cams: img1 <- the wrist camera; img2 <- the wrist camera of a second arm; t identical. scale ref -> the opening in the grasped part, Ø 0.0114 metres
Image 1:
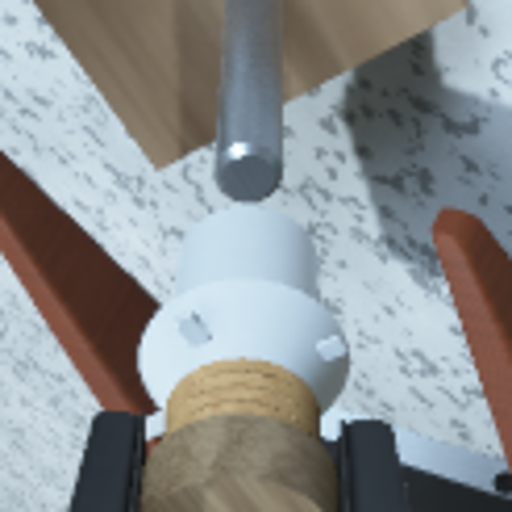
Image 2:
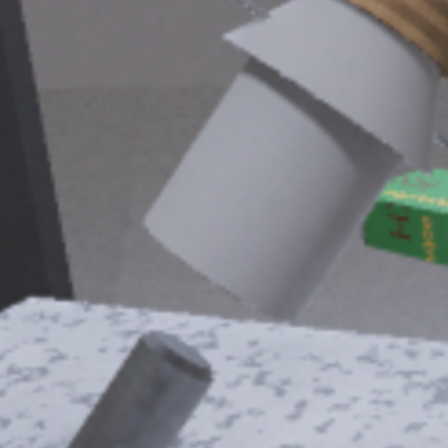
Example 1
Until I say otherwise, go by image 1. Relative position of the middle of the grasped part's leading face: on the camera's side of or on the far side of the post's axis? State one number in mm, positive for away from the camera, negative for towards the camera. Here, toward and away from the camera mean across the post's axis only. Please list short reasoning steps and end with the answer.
Image 1: leading end at (247, 264), post at (248, 178)
Image 2: leading end at (219, 272), post at (183, 348)
Let g be the gap along the axis, d the offset away from image 1's camera, and s the offset to the right in image 1
s ≈ 0.3 mm
In image 1 it looks 12.5 mm out along the axis: 0.54 g + 0.84 d = 12.5
In image 2 it looks 9.4 mm out along the axis: 0.98 g - 0.2 d - 0.04 s = 9.4
Solving: g = 11.2 mm, d = 7.7 mm
So: 7.7
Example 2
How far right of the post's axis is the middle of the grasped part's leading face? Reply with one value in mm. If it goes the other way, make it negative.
0.3
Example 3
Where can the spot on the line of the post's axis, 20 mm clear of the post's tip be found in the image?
(245, 258)
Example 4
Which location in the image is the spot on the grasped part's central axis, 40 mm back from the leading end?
(241, 455)
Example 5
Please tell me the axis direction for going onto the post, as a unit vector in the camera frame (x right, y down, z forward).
[0.07, -0.69, 0.72]
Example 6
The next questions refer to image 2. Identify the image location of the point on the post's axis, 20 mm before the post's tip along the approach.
(274, 210)
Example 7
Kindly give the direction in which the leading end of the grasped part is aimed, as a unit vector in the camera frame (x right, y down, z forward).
[-0.55, 0.83, 0.03]
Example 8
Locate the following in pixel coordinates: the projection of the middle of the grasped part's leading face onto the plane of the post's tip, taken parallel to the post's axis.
(166, 353)
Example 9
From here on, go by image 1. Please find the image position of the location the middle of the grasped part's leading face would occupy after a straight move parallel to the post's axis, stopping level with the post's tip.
(248, 221)
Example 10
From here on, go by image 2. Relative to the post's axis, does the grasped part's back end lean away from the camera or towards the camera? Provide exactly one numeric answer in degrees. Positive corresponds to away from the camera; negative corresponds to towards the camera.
0
